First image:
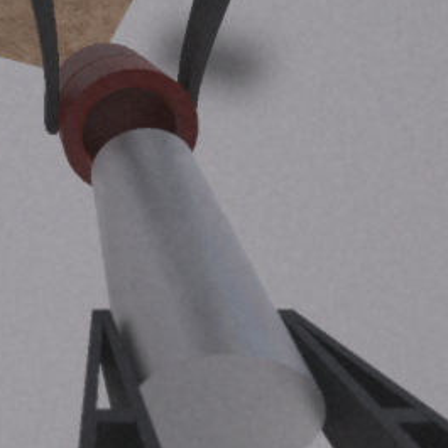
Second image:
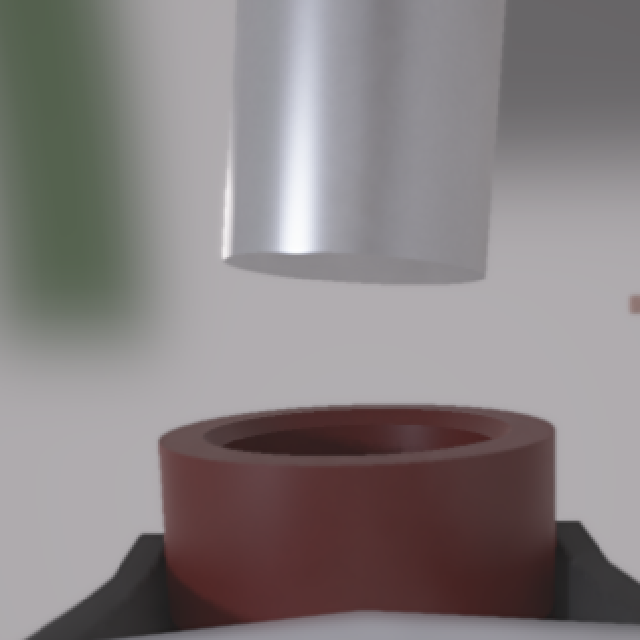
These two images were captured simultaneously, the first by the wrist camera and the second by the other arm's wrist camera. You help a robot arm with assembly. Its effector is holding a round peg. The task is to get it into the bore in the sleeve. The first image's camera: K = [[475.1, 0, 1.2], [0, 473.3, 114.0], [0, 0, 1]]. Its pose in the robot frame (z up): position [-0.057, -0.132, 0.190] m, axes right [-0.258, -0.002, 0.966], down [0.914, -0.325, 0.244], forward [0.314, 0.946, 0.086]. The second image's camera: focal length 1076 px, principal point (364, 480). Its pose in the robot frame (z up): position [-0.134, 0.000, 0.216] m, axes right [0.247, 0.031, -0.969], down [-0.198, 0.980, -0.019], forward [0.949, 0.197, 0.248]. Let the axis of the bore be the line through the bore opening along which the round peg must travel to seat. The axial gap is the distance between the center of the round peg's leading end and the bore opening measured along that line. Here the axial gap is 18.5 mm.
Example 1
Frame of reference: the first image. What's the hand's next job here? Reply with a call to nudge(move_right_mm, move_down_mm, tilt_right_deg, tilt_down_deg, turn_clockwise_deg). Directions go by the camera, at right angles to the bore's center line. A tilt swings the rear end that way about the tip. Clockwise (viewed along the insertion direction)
nudge(0.3, -5.7, 5, -7, 0)
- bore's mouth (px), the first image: (130, 134)
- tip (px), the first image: (142, 173)
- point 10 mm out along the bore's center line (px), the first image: (138, 145)
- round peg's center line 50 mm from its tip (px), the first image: (183, 298)
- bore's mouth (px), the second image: (356, 429)
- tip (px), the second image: (354, 270)
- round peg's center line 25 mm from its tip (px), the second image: (367, 57)
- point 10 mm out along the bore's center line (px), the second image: (354, 344)
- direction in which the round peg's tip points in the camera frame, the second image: [-0.06, 0.99, 0.08]
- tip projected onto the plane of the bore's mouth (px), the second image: (359, 422)
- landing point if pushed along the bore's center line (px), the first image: (127, 149)
